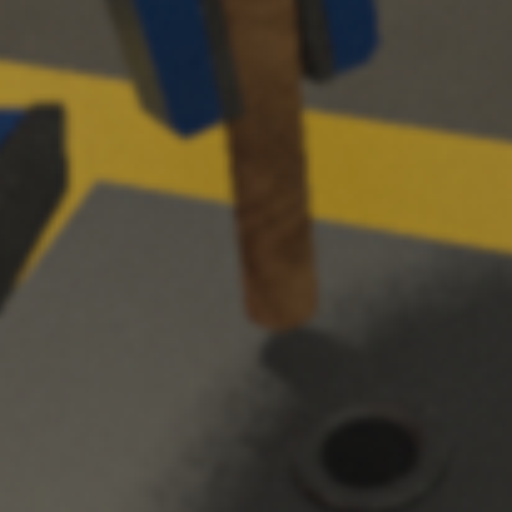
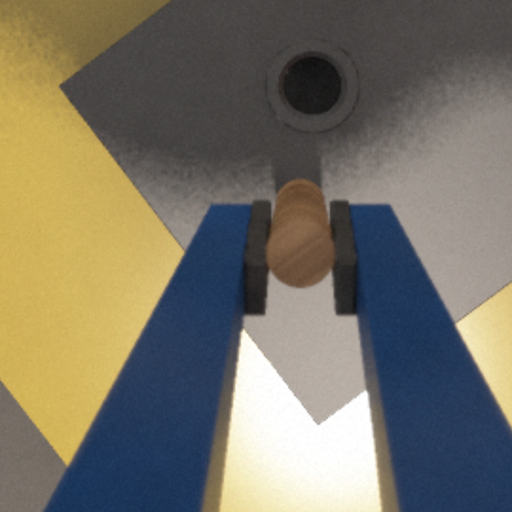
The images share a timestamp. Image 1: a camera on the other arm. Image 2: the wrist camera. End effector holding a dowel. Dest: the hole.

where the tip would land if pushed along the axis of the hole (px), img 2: [300, 200]
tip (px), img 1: [281, 304]
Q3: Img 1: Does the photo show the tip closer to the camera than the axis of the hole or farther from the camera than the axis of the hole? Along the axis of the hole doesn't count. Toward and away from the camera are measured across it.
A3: farther
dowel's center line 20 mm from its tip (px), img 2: [300, 221]
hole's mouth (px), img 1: [368, 445]
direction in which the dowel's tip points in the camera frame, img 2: [0.00, -0.04, 1.00]
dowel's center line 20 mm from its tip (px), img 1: [267, 151]
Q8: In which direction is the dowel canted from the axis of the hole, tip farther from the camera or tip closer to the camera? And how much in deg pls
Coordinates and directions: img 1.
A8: 0°
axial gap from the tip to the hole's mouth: 4 mm
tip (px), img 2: [300, 203]
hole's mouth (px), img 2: [312, 86]
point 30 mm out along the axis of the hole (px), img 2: [315, 86]
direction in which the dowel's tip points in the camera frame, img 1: [0.03, 0.86, 0.51]
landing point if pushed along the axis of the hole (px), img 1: [284, 332]
